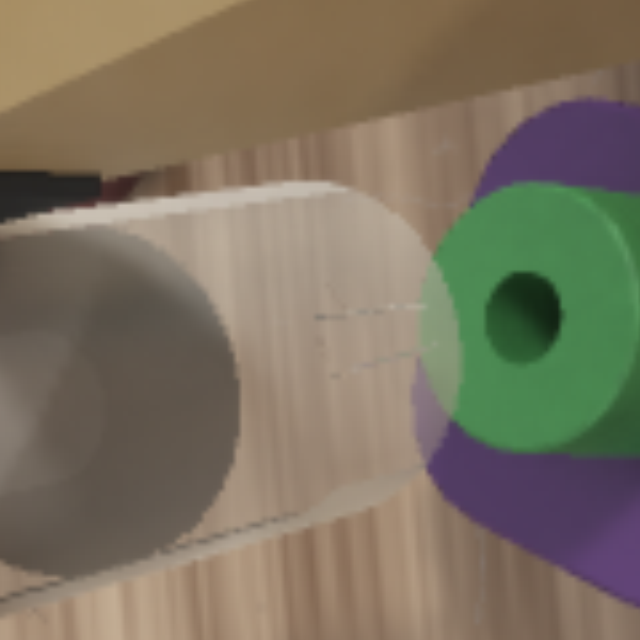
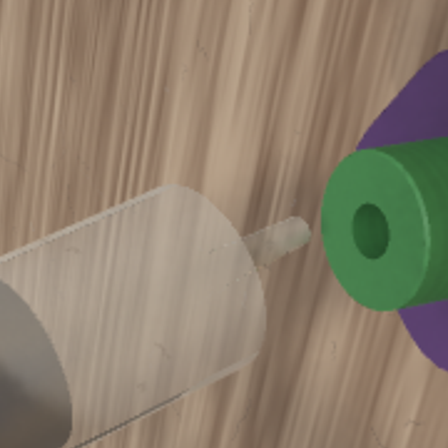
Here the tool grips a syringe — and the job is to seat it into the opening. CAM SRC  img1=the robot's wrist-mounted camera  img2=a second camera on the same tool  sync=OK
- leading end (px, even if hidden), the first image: (418, 326)
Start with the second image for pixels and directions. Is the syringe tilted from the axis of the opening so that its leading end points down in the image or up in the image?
up
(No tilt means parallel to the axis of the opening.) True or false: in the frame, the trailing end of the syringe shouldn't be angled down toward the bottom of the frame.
True
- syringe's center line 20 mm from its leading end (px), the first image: (276, 356)
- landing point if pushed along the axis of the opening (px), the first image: (483, 331)
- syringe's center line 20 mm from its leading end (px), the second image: (171, 290)
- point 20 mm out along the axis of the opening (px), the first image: (349, 304)
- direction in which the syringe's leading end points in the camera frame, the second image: [0.85, -0.39, 0.35]
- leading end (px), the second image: (300, 229)
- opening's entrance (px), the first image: (522, 317)
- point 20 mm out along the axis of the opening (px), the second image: (232, 256)
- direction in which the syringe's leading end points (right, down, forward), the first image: [0.64, -0.15, 0.76]
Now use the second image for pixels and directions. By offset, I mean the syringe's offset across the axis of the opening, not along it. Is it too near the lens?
No
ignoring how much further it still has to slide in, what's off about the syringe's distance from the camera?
it's too far
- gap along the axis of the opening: 0.0077 m
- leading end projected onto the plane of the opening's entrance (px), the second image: (351, 220)
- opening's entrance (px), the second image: (370, 231)
